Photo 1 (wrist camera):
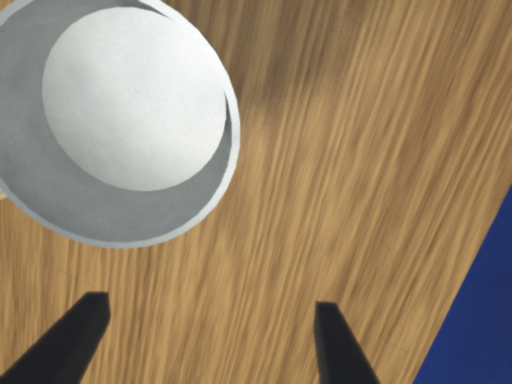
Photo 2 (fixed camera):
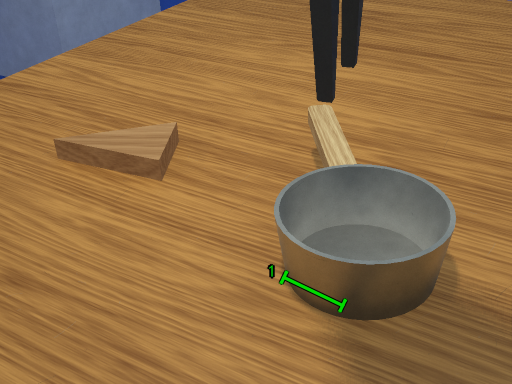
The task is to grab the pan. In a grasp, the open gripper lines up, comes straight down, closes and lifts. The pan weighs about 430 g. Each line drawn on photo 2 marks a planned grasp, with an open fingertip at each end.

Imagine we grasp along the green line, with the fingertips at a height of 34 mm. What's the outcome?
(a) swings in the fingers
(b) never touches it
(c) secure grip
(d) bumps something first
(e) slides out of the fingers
b

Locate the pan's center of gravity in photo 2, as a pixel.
[358, 238]
